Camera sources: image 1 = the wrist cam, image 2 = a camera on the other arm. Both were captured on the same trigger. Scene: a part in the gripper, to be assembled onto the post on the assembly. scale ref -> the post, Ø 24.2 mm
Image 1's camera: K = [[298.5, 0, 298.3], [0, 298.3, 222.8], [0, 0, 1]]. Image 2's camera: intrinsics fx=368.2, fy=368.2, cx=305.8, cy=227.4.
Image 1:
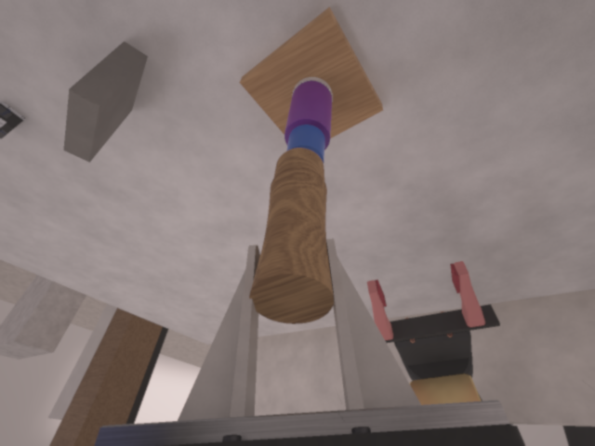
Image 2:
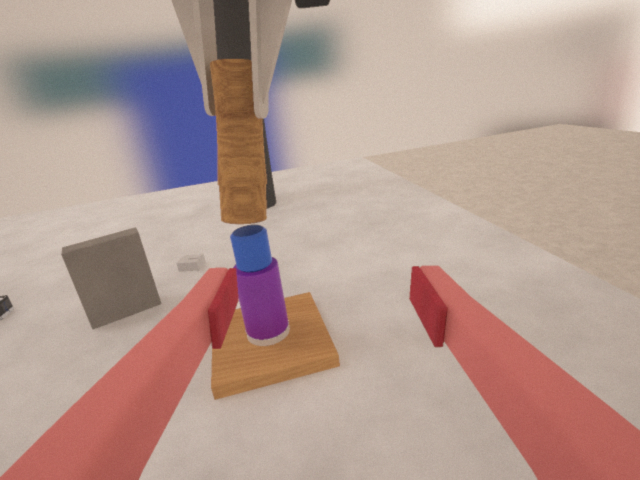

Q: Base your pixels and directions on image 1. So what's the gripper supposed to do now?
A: Swing the part's tail end 2 deg to the left and 11 deg away from the viewer, pivoting on its leading end. Move the part 2.1 mm to the right and 0.8 mm away from the viewer. Then guide it straight on.
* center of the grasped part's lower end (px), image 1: (299, 169)
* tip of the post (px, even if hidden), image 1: (304, 163)
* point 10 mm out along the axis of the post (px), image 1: (302, 174)
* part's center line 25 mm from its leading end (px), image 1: (298, 193)
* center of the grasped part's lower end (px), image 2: (244, 219)
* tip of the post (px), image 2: (247, 230)
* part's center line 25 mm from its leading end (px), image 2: (242, 180)
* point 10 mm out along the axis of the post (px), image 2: (245, 216)
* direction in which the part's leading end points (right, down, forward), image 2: [0.01, 0.97, 0.23]
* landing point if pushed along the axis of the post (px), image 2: (246, 229)
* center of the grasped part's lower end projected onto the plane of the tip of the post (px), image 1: (301, 162)
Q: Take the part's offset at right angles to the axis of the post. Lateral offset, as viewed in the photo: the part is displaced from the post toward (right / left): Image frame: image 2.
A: Left
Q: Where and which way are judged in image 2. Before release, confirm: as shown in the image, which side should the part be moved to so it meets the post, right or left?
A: Right
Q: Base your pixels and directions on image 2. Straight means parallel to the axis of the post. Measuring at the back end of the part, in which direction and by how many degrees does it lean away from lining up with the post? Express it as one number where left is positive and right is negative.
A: -9°
